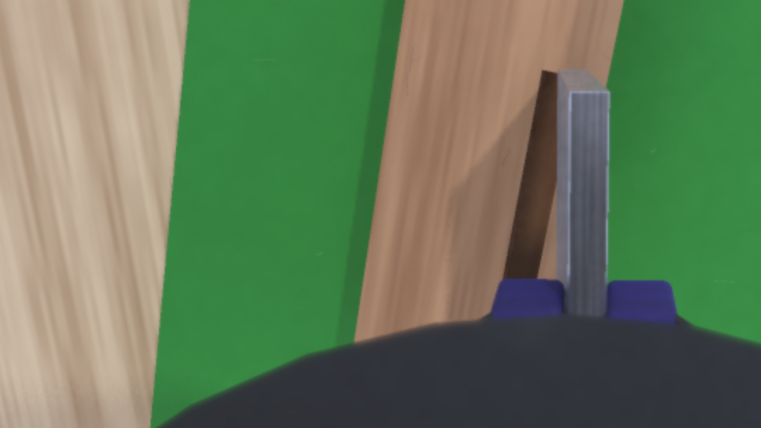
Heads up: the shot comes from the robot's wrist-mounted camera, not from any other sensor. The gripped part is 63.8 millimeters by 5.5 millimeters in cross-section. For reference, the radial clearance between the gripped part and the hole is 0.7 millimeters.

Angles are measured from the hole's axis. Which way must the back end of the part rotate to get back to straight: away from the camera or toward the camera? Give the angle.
Away from the camera, 9°
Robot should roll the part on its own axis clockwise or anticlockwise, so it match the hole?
clockwise
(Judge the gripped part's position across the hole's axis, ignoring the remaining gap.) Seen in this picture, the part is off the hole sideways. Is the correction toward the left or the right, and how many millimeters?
Toward the left, 8.1 mm
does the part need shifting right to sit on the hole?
no
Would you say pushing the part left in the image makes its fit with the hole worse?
No
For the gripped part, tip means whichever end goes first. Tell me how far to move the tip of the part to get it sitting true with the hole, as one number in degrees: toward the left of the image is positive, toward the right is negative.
-4°
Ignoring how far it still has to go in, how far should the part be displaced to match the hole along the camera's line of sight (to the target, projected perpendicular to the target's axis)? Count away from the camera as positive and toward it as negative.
+4.0 mm
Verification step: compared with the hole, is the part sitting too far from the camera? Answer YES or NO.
NO
